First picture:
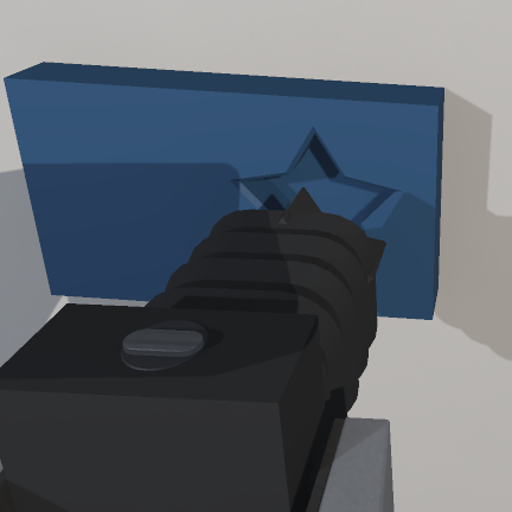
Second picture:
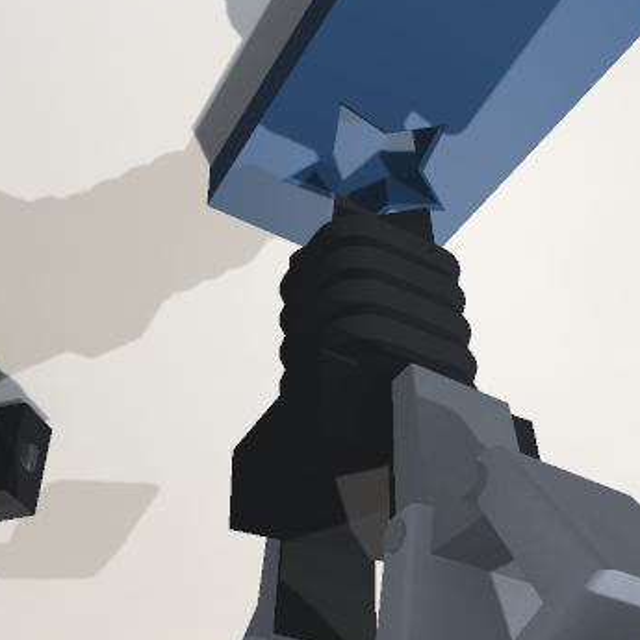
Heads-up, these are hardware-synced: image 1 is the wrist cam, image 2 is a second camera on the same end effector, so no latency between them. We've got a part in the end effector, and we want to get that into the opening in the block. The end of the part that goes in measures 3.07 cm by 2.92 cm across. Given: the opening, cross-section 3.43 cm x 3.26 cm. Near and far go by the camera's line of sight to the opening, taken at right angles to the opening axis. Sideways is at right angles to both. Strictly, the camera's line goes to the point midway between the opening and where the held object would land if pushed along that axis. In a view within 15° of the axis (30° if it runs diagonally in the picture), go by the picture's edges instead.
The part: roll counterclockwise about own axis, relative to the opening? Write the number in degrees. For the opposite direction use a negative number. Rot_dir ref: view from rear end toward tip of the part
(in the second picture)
1
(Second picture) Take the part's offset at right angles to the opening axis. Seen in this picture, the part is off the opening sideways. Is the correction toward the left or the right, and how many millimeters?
Toward the right, 2.7 mm
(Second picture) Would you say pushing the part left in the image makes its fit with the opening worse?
Yes
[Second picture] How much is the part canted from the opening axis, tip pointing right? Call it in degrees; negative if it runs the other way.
0
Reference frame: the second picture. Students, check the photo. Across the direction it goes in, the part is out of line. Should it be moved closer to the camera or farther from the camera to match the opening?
Closer
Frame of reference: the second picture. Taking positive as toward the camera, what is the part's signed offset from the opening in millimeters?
-2.8 mm
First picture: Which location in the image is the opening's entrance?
(317, 211)
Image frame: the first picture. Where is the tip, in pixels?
(310, 258)
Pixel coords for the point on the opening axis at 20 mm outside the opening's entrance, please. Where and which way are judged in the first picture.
(290, 257)
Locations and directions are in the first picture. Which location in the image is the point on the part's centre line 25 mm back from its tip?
(268, 337)
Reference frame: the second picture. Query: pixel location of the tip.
(366, 246)
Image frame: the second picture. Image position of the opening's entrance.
(373, 174)
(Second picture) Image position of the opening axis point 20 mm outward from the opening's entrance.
(379, 236)
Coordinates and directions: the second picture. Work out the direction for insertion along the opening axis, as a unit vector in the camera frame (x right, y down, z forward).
[-0.09, -0.80, 0.60]
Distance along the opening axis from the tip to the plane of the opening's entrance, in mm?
19.4 mm
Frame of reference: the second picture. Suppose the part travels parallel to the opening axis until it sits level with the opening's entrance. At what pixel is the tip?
(361, 185)
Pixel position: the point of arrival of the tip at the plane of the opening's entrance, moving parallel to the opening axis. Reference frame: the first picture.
(334, 214)
